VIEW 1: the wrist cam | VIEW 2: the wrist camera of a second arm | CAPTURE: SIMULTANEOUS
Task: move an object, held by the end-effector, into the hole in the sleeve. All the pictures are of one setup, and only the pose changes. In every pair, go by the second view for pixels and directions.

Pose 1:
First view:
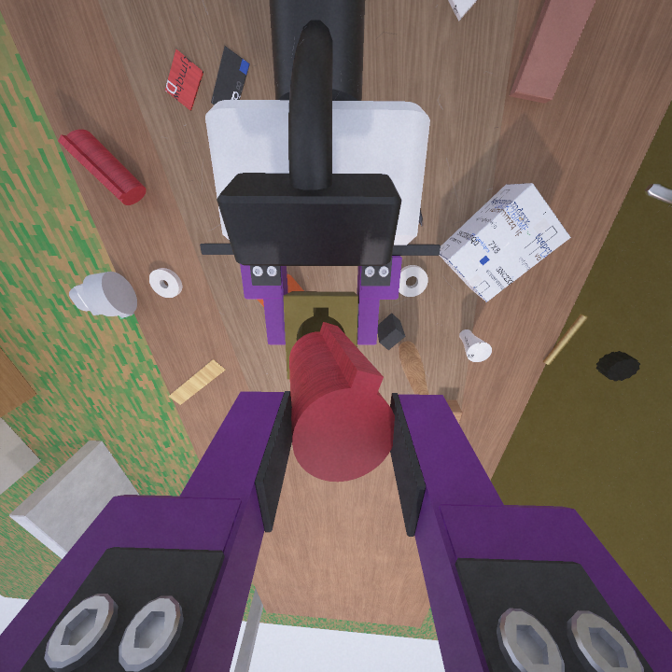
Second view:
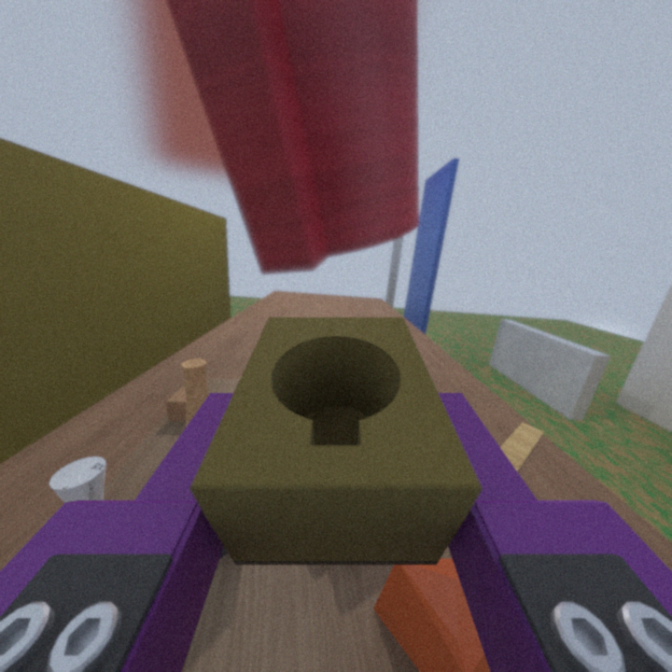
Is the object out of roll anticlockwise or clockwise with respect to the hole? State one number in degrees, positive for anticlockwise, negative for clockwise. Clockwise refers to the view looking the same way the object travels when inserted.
-19

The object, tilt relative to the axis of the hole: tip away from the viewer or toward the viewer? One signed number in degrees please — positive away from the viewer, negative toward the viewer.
-1

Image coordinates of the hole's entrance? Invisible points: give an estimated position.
(336, 370)

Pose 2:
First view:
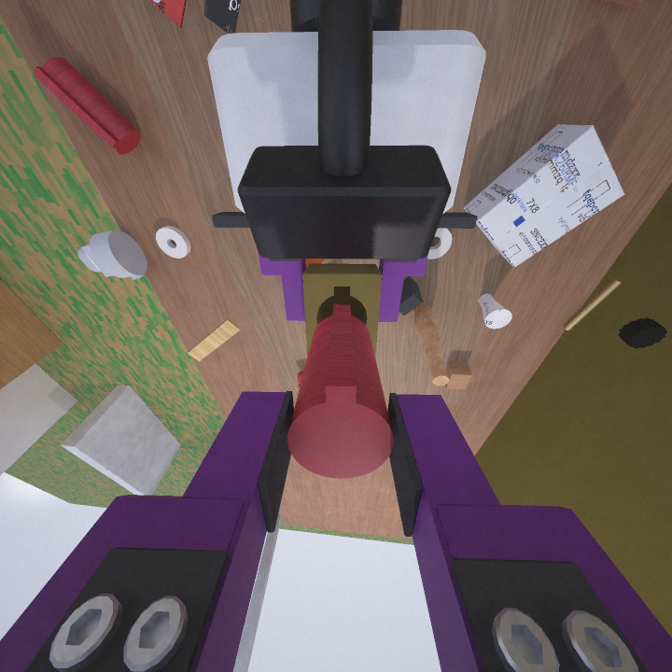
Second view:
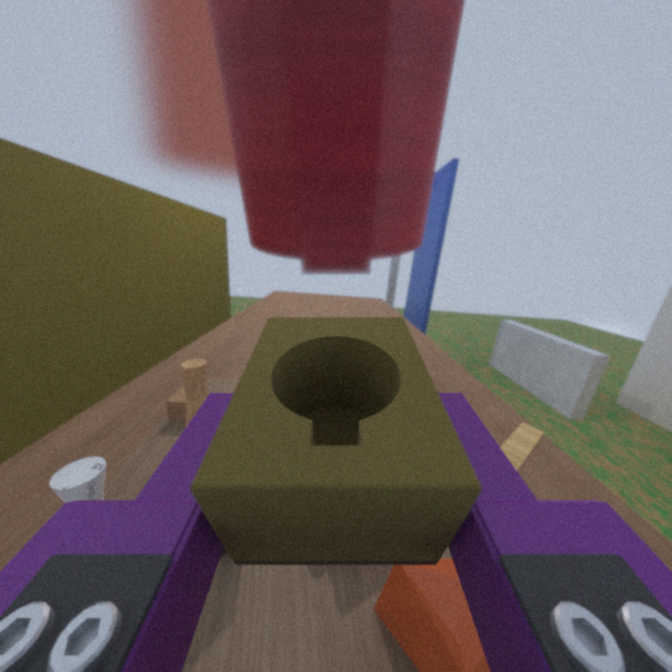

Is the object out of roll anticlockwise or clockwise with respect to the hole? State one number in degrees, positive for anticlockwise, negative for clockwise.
0

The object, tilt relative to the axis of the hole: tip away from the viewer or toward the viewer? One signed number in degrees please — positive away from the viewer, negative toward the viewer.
0

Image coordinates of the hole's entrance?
(336, 370)

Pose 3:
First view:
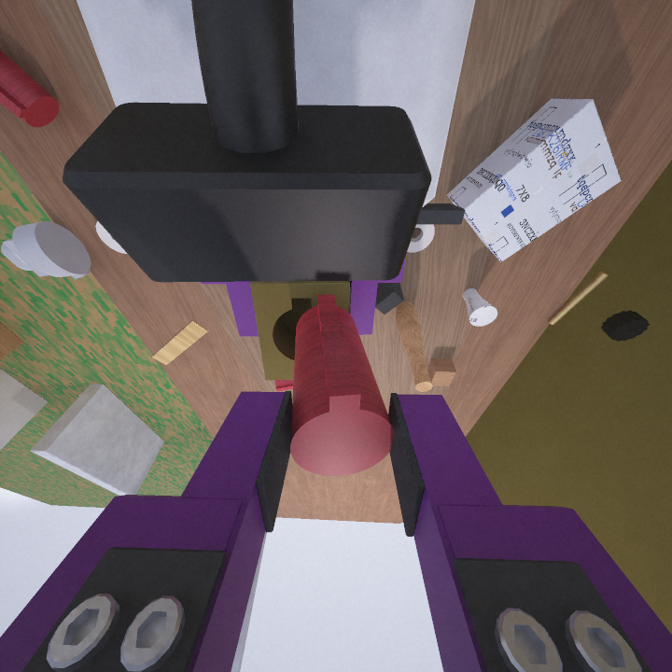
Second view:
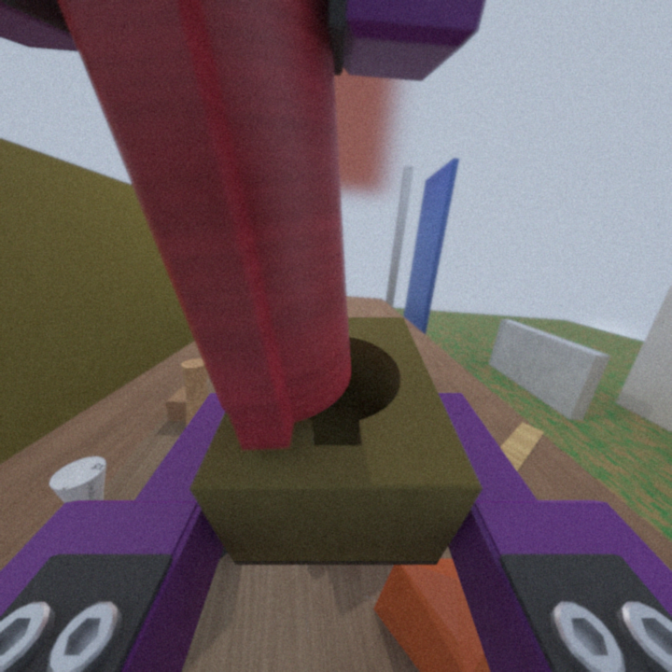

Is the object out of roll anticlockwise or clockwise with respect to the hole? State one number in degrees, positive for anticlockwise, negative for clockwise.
0

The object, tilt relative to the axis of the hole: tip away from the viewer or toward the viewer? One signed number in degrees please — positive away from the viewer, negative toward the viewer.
-4

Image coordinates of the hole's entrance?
(336, 370)

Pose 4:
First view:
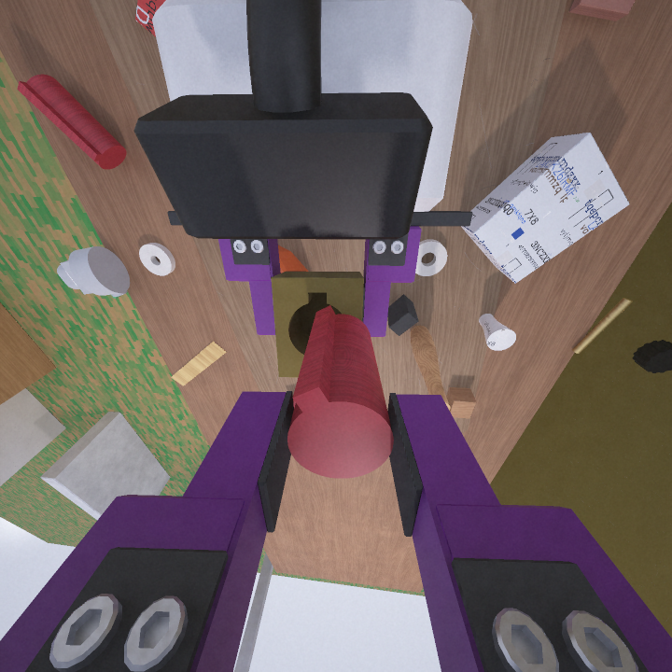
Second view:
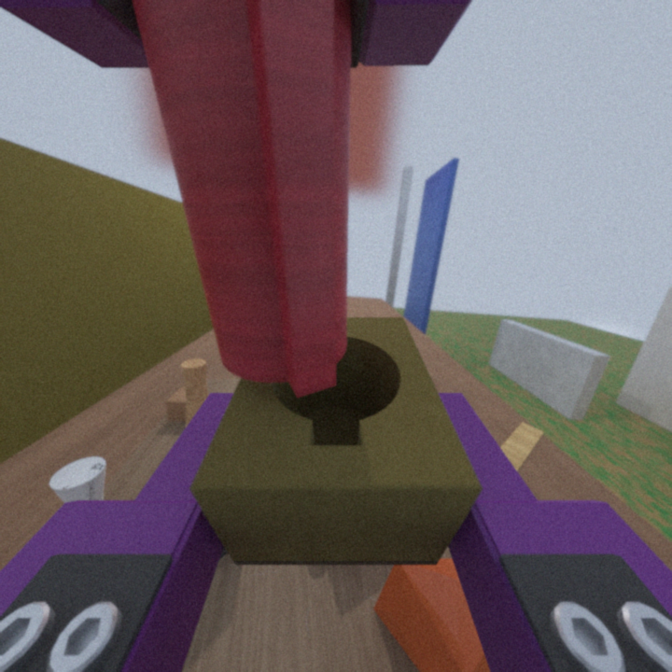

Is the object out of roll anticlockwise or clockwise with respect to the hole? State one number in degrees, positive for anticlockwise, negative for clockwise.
27

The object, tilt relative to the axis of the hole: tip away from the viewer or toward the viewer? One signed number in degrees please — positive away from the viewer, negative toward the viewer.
-6

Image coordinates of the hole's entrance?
(336, 370)
